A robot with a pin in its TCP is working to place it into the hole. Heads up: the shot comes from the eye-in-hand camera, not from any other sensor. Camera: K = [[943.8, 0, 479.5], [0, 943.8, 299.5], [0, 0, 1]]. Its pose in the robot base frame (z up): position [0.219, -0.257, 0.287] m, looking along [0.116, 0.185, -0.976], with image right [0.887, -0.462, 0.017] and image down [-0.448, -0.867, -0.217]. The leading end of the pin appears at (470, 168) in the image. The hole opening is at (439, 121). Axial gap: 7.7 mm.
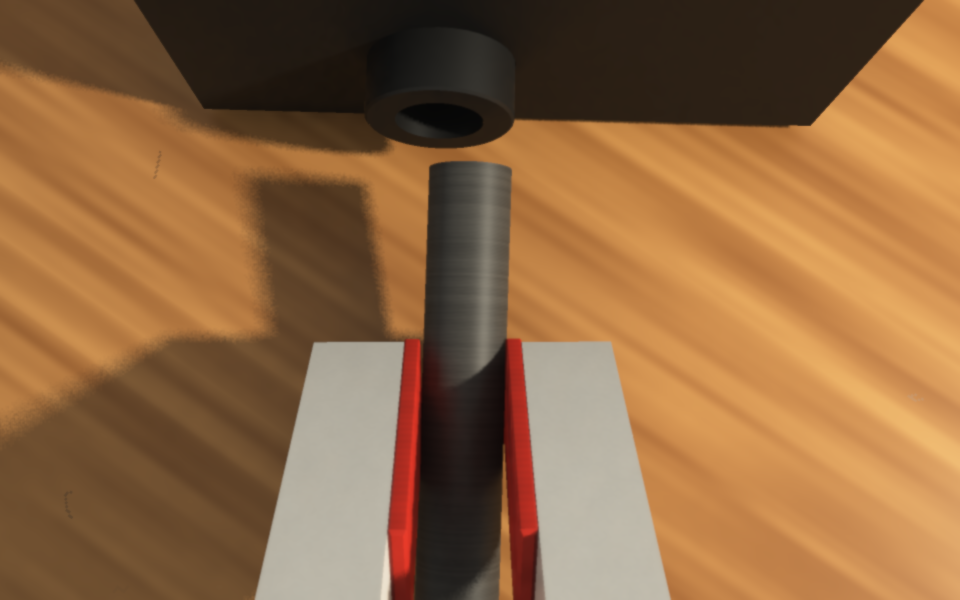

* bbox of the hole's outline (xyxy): [395, 102, 483, 138]
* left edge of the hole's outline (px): (395, 119)
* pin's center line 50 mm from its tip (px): (460, 499)
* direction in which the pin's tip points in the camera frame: [0.03, -1.00, 0.04]
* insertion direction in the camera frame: [0.02, -0.98, 0.22]
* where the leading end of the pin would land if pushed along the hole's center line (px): (471, 121)
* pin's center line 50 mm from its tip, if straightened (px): (461, 504)
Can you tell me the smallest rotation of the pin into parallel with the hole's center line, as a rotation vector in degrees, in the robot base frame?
[-9, 5, 0]
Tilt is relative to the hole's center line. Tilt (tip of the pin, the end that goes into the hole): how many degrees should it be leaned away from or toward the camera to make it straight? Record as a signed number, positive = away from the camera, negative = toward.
10°
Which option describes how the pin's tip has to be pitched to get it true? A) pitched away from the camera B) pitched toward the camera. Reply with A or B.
A
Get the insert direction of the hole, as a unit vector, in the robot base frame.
[0.48, 0.88, 0.00]
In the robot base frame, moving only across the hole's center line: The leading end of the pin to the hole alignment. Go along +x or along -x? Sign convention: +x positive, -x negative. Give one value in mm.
-4
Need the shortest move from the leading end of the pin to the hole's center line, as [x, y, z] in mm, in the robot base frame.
[-4.4, 2.4, -0.3]
